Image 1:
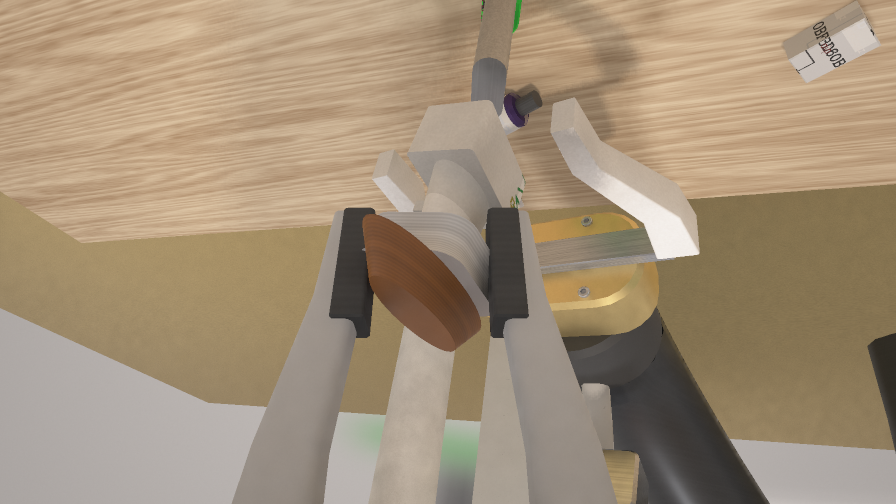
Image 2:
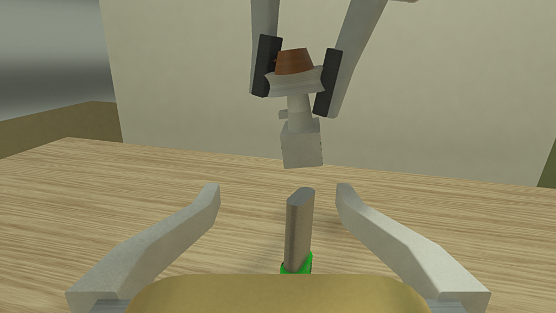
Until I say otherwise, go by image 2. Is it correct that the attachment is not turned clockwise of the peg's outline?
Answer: Yes
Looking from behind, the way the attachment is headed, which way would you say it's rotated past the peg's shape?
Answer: Counterclockwise.
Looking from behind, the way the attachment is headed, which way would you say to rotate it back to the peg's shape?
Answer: Clockwise.
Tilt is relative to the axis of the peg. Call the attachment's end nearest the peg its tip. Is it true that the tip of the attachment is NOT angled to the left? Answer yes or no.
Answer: yes
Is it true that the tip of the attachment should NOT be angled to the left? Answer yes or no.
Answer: no
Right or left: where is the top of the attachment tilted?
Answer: left
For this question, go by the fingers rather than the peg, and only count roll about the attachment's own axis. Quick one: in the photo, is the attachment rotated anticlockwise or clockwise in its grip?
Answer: It's rotated anticlockwise in its grip.
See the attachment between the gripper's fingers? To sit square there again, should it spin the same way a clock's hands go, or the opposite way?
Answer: It should spin the same way as a clock's hands, by 23.8°.
